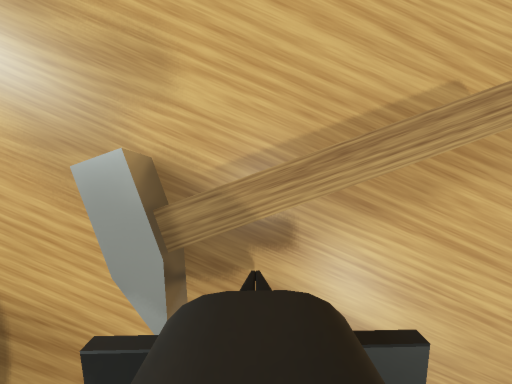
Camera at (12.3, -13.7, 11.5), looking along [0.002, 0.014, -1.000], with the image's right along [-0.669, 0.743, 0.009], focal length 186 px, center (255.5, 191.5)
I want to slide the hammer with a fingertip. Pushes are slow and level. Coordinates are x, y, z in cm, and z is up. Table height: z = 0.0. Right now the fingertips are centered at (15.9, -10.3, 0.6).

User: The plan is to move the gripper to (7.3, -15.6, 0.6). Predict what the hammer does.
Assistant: It slides, and turns counterclockwise by about 35° (seen from above).

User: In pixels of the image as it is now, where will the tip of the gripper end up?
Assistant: (287, 105)

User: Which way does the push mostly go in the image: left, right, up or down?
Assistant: up

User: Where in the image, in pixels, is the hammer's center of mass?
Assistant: (165, 223)

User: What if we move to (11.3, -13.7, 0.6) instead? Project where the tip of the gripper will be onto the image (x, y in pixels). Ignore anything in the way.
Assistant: (265, 178)

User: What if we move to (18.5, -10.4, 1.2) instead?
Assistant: (223, 313)

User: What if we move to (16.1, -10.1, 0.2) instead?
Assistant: (255, 276)

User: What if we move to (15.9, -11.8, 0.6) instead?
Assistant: (237, 258)
